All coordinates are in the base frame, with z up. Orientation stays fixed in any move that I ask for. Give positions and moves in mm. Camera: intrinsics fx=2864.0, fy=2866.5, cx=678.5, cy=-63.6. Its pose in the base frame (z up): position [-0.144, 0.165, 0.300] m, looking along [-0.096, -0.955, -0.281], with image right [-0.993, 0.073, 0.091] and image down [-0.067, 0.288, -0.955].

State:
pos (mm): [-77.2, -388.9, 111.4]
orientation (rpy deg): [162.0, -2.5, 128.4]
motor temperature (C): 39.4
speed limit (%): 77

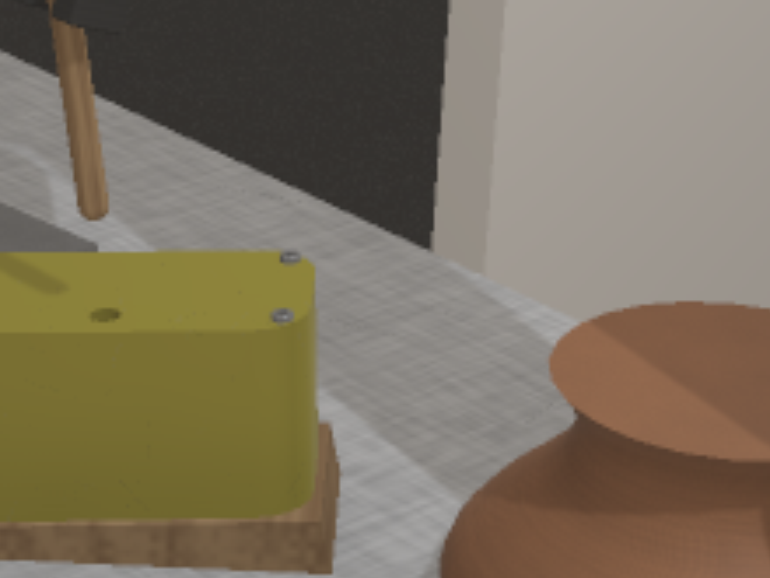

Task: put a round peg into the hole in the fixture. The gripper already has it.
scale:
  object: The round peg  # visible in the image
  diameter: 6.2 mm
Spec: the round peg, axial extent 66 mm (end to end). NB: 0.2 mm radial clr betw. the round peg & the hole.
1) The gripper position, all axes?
[-77.2, -388.9, 111.4]
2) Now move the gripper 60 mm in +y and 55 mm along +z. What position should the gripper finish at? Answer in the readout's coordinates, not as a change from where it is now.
[-77.2, -328.9, 166.4]
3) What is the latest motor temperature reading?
39.4 C
